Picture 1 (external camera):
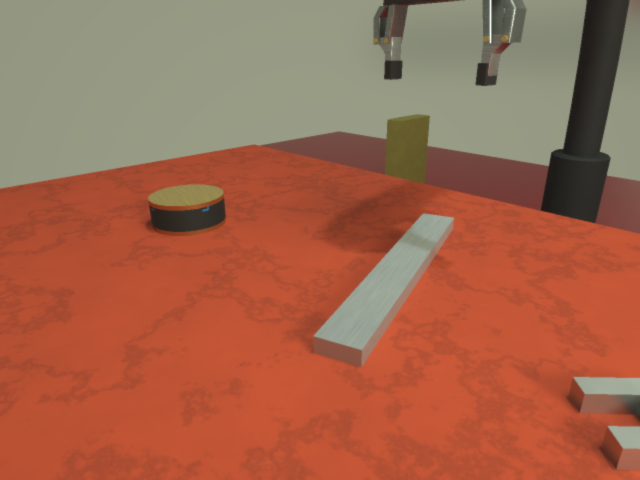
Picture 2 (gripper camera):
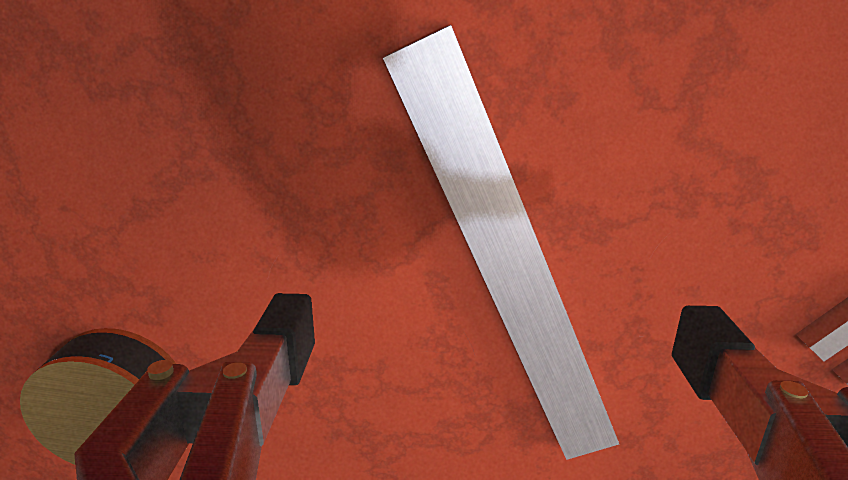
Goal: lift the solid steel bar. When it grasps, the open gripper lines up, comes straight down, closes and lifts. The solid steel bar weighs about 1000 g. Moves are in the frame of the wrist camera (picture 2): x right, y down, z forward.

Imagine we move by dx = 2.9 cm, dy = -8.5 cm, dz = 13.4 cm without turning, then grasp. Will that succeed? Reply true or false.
false
